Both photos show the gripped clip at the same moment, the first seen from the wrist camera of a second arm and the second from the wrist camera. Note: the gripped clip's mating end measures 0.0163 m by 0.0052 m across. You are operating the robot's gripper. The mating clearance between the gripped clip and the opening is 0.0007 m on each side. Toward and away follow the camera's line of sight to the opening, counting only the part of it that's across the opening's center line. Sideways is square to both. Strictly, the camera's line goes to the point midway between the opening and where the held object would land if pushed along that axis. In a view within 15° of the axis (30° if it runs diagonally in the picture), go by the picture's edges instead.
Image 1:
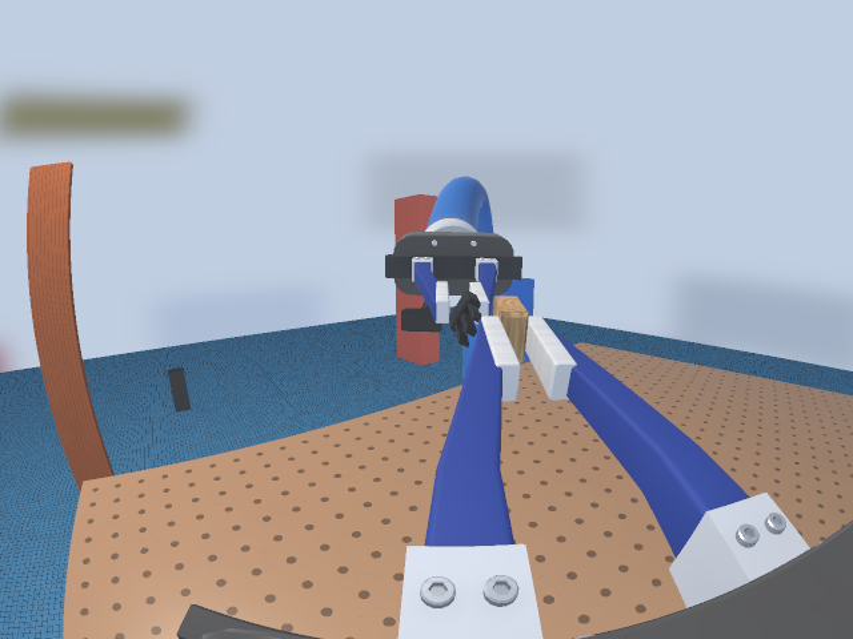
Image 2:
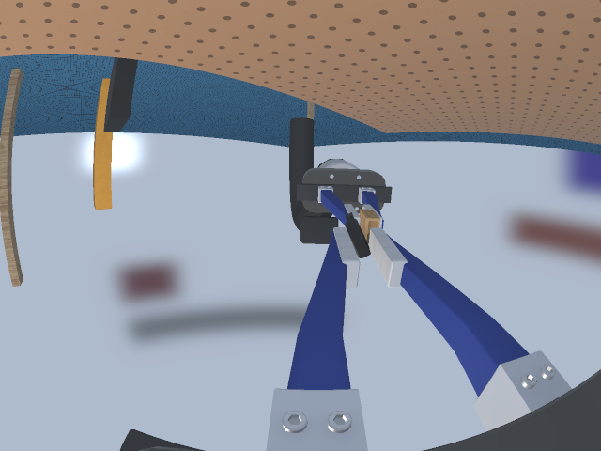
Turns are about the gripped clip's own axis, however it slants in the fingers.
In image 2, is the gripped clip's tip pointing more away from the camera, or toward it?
away

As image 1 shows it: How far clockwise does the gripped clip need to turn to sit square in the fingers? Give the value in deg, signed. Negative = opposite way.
-28
